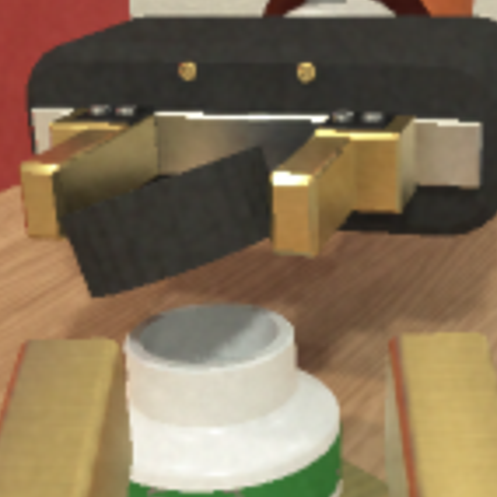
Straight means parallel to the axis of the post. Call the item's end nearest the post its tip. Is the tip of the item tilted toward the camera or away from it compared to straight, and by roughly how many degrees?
Toward the camera, 15°

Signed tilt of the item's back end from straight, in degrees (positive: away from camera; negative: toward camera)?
+15°

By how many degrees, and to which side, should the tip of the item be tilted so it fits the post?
16° to the left

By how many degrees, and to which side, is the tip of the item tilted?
16° to the right

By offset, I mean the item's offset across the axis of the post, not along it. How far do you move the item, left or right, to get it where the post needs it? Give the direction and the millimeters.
3.3 mm right

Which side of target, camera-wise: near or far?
Near.

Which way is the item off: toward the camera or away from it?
Toward the camera, 6.5 mm.
